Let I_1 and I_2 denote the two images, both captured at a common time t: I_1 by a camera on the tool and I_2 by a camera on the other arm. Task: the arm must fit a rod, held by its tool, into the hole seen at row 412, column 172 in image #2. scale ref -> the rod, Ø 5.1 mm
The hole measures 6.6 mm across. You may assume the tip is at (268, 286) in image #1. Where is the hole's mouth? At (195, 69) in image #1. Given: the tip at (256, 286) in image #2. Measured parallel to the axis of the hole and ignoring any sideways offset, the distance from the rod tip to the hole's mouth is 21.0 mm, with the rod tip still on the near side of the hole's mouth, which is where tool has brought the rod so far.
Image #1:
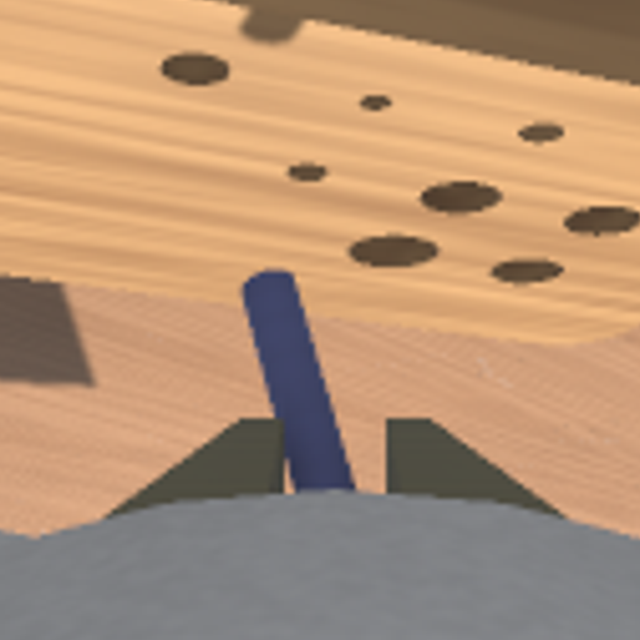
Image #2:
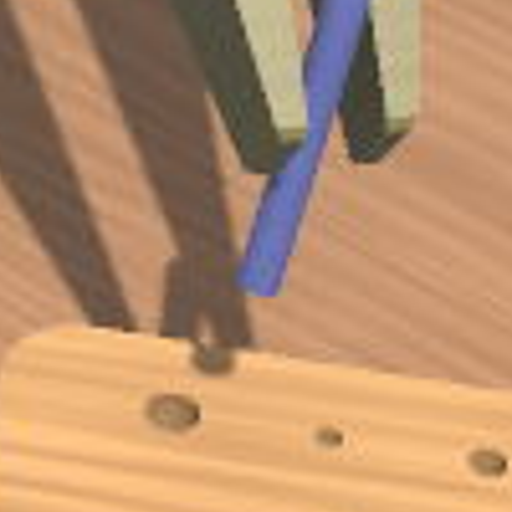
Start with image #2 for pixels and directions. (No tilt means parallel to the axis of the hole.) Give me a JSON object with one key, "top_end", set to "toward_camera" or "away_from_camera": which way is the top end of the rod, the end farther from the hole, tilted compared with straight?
{"top_end": "away_from_camera"}
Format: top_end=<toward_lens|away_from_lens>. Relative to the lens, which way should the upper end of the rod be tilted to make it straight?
top_end=toward_lens
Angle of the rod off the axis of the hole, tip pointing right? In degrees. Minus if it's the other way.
-8
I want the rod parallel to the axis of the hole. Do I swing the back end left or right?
Left
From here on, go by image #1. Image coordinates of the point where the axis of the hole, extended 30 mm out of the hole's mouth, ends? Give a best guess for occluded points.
(184, 372)
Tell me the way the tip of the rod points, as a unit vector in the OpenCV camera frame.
[-0.25, -0.79, 0.56]
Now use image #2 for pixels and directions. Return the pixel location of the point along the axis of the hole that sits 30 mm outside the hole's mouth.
(199, 219)
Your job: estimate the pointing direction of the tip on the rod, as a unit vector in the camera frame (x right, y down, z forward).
[-0.22, 0.90, 0.38]
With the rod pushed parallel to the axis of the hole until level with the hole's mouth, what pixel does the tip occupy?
(235, 419)
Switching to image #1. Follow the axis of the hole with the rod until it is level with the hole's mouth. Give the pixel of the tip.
(271, 81)
